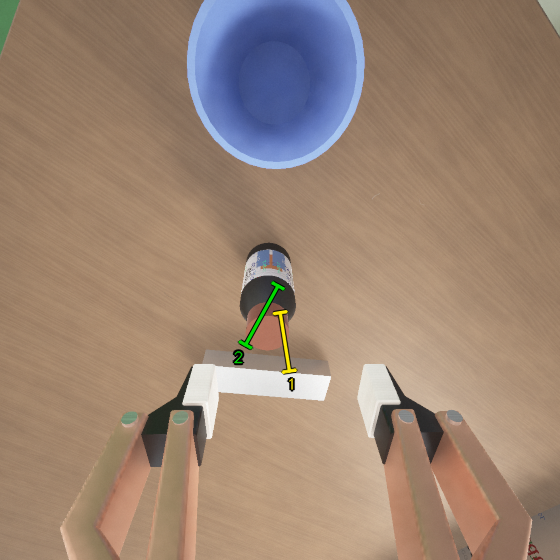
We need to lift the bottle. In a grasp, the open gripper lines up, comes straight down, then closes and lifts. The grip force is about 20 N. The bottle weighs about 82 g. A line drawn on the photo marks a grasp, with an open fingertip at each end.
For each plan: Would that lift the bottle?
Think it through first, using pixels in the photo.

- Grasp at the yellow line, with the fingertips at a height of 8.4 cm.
Open fingertips: (280, 312) and (289, 371)
Way in: a finger hits the bottle at (285, 322).
Answer: No
